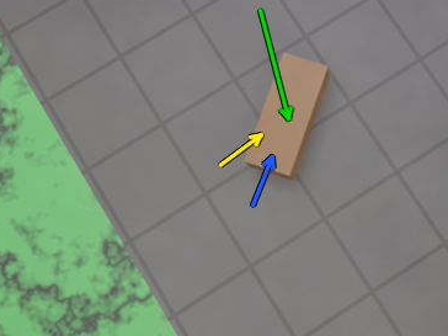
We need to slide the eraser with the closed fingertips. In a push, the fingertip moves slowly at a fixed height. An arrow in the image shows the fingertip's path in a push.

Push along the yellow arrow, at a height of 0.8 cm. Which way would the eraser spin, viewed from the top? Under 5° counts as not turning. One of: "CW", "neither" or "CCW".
CCW
